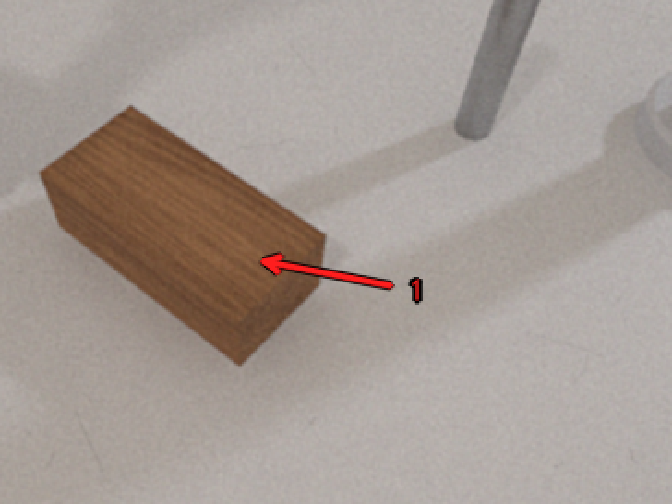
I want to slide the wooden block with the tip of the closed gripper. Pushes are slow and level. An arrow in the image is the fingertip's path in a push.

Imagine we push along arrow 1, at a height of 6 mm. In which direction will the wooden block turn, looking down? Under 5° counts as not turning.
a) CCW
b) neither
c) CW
c
